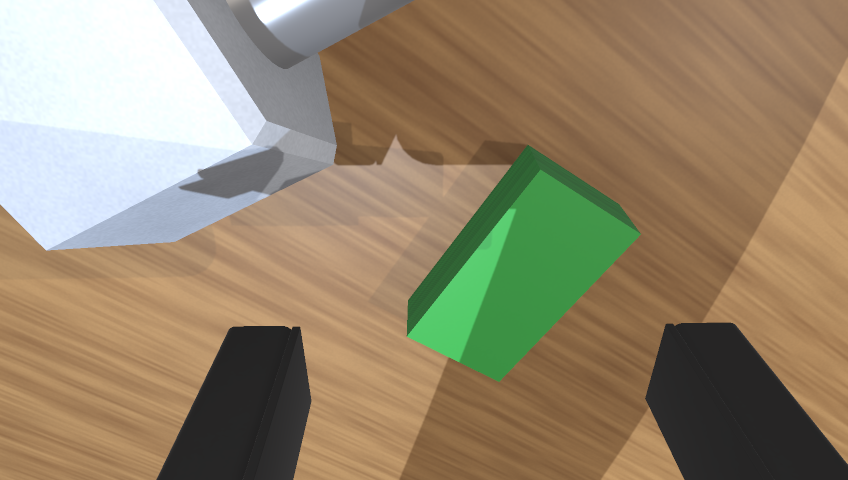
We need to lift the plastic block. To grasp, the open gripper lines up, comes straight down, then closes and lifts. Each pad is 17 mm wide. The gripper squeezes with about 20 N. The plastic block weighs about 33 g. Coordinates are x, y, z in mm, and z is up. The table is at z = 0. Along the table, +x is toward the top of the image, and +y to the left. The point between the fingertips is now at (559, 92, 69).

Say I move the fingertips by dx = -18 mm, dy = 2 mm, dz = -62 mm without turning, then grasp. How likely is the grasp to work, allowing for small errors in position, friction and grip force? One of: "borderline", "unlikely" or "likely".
unlikely

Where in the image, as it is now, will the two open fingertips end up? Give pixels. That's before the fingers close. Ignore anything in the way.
(347, 263) and (555, 262)

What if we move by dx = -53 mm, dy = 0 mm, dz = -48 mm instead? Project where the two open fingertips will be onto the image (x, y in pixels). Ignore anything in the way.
(354, 385) and (557, 383)

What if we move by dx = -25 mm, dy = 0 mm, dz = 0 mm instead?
(320, 460) and (627, 458)

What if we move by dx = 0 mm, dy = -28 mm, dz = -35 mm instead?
(453, 258) and (715, 256)

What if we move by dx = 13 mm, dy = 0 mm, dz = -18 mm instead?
(316, 247) and (633, 245)

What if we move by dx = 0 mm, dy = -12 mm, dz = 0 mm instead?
(373, 364) and (721, 361)

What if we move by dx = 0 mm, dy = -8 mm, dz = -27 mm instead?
(365, 277) and (642, 275)
